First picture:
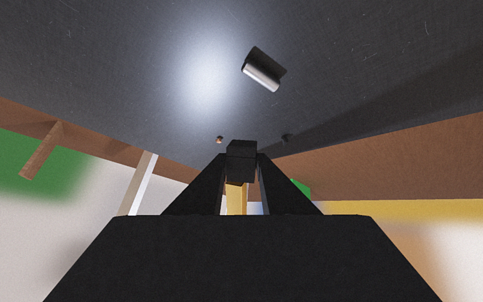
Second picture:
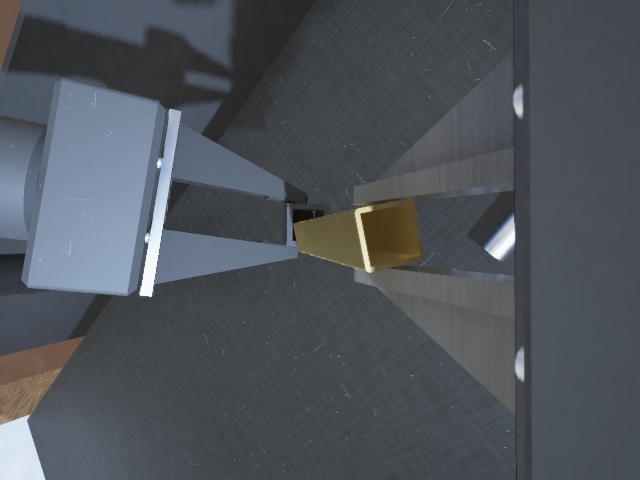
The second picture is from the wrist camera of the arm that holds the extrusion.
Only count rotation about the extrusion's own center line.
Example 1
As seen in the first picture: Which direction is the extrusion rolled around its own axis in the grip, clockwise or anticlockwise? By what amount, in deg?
Clockwise, 11 degrees
